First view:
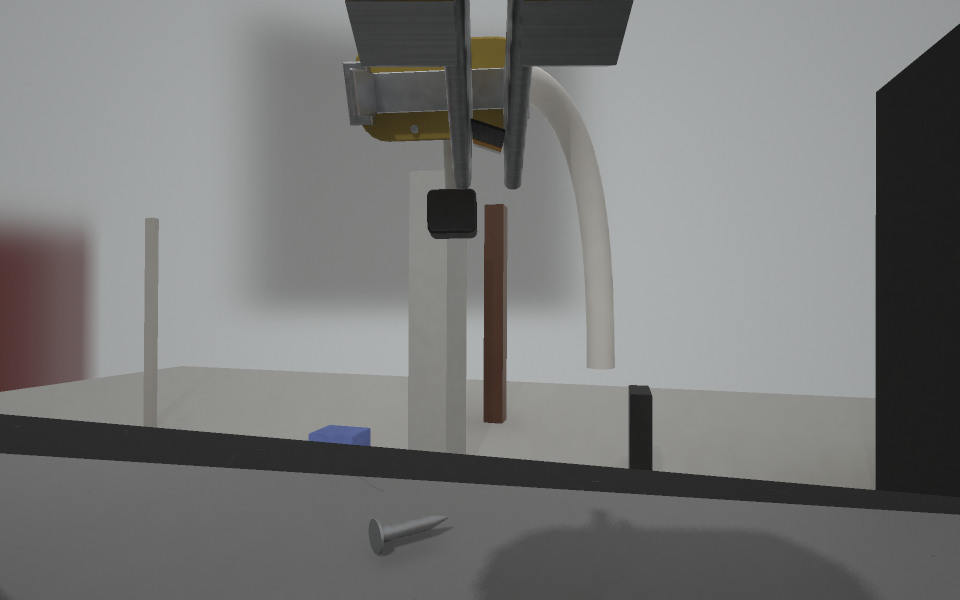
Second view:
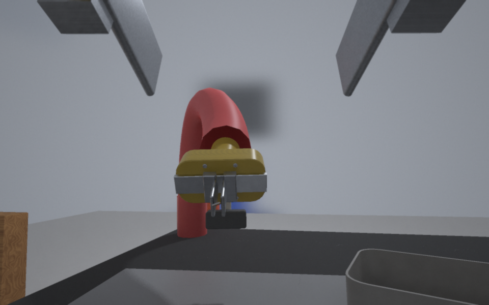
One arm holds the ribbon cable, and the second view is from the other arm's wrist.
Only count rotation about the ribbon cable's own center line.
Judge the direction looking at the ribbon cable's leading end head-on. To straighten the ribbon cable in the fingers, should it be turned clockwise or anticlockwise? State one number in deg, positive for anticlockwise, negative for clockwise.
-18

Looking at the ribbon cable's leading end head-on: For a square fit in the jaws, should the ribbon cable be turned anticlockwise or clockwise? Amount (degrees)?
clockwise, 18°
